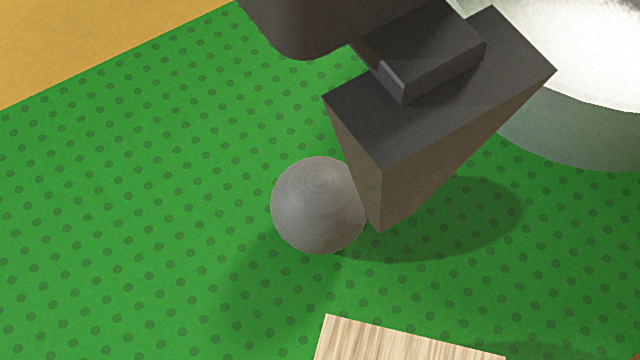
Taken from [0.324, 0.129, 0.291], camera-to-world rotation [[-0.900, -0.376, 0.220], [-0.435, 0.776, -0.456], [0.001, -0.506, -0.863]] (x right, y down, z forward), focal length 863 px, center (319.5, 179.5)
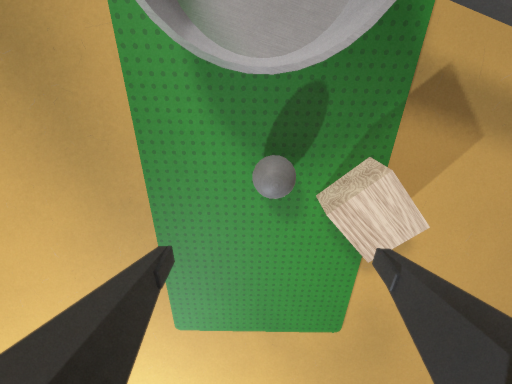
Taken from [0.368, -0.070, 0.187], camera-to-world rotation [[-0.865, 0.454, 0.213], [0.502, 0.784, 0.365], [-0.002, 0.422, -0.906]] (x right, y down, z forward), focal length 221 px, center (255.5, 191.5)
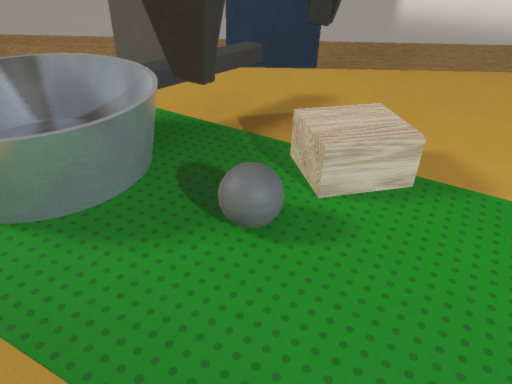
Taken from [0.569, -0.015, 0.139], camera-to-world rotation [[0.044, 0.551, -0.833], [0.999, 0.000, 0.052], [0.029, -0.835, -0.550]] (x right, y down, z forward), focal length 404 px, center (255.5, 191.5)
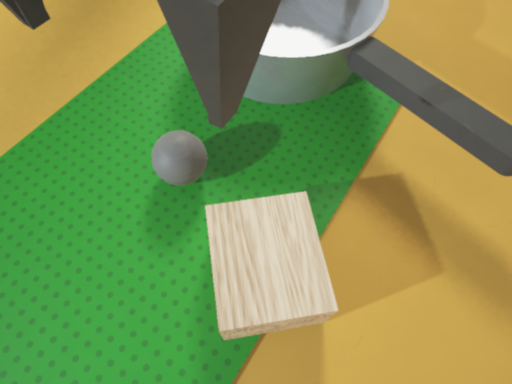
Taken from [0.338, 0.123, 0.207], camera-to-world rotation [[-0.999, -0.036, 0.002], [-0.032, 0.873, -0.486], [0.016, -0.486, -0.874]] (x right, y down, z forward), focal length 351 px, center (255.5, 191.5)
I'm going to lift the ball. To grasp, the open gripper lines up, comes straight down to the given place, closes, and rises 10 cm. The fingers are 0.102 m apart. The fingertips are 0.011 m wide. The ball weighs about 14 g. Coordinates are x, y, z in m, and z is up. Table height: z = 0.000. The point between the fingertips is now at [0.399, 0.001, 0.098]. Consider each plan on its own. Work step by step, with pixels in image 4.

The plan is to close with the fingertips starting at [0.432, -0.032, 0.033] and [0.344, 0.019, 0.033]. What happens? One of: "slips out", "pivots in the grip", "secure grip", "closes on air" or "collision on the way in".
Open fingertips: [115, 109] and [246, 182]
Their height above the table: 0.033 m
Way in: clear.
The fingers overlap it by 0.003 m from their tips.
They meet a corner or a slope.
That's too steep for friction to hold.
Answer: slips out

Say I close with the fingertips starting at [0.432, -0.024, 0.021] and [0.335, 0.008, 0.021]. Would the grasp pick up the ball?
Open fingertips: [117, 131] and [261, 177]
Their height above the table: 0.021 m
Way in: clear.
The fingers overlap it by 0.015 m from their tips.
Width at the pads: 0.034 m
Once gripped, the pads press on it about 10° from head-on.
Weight: about 14 g
Center of mass: [179, 158], 0.003 m horizontally from the middle of where it's gripped
The pads can hold that.
Answer: Yes
